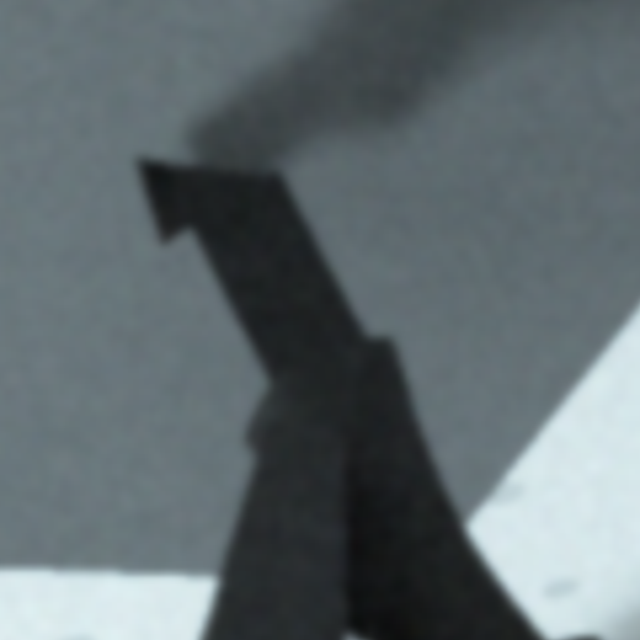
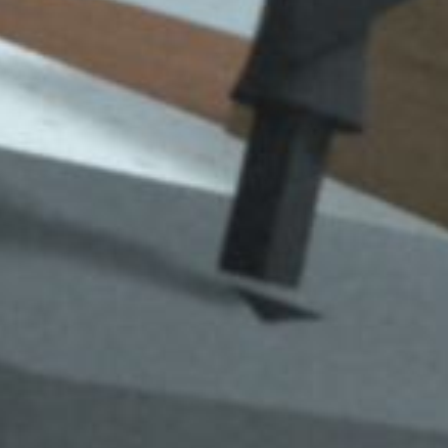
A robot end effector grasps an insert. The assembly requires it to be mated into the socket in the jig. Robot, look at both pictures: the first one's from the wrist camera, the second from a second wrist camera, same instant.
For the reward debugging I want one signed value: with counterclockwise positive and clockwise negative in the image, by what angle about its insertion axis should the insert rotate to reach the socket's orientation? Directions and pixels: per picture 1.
-10°
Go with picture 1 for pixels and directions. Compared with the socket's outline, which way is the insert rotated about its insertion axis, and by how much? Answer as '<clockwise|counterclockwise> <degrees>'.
counterclockwise 10
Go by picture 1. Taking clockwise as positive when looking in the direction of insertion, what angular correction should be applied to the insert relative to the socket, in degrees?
10°
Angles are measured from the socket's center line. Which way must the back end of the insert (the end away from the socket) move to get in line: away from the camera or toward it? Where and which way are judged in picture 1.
Toward it
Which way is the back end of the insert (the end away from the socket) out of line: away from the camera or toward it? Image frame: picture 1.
Away from the camera
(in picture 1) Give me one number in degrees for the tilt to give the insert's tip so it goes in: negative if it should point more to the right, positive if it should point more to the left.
-14°
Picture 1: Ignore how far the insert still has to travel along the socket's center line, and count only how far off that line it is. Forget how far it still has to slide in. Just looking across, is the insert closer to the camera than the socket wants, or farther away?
closer
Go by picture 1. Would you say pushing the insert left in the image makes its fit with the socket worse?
No
